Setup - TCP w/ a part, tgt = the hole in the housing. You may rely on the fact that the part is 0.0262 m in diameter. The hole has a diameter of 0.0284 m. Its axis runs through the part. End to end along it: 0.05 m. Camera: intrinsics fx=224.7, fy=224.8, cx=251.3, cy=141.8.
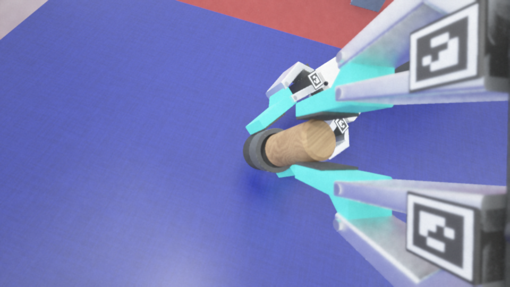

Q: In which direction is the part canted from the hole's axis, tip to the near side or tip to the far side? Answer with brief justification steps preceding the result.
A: If it were straight, the part would be seen about 25° from end-on
It's seen about 32° from end-on
Its tail end leans 32 - 25 = 7° to the far side, so its tip points to the near side
=> Near side
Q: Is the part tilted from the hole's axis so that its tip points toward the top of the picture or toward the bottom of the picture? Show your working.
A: Tip at [278, 150]
30 mm back along its center line: [301, 144]
If it were straight, that would be at [297, 149]
The difference has a component of 5.3 px toward the top of the picture
At about 1.48 px/mm, that's 5.3 / 1.48 = 3.6 mm
Its tail end leans asin(3.6 / 30) = 7° that way, so its tip points toward the bottom of the picture
=> Down
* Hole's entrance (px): [277, 150]
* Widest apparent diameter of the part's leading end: 28 px
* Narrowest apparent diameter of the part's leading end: 24 px
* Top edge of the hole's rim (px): [276, 132]
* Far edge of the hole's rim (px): [292, 149]
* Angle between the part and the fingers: 14 degrees
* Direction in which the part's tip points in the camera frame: [-0.41, 0.17, 0.90]
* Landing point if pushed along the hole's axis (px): [277, 150]
